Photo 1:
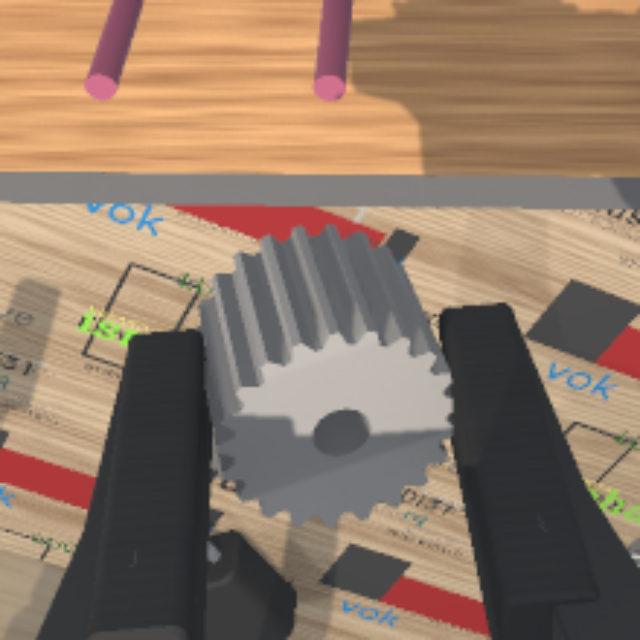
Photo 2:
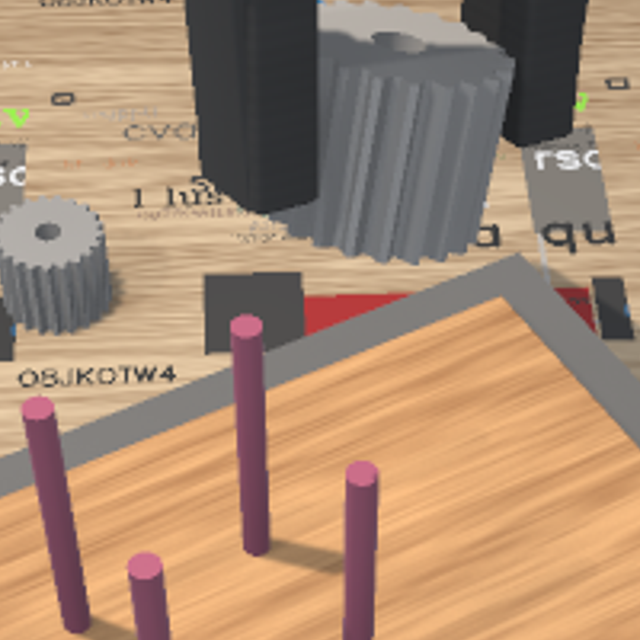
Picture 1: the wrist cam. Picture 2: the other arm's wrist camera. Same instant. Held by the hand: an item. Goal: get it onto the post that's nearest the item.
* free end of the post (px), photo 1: [329, 88]
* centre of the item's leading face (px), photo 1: [305, 318]
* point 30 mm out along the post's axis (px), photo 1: [316, 227]
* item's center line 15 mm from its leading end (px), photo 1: [330, 399]
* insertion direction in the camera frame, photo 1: [0.06, -0.58, 0.81]
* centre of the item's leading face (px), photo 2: [369, 214]
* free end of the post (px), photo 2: [362, 473]
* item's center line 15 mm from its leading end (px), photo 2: [391, 90]
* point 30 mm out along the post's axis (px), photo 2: [366, 310]
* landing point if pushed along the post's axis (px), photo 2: [362, 476]
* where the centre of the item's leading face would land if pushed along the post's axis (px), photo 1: [327, 91]
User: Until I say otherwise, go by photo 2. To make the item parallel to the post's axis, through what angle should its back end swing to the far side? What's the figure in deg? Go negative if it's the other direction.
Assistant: -16.5
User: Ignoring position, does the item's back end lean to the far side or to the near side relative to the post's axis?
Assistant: far side
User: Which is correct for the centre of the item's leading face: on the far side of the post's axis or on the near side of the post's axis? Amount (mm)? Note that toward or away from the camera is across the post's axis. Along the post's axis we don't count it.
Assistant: near side, 0.6 mm
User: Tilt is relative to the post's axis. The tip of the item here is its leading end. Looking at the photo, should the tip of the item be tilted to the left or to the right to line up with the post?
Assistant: To the right.
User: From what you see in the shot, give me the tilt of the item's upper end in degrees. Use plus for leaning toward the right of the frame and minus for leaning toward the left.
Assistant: 8.4°
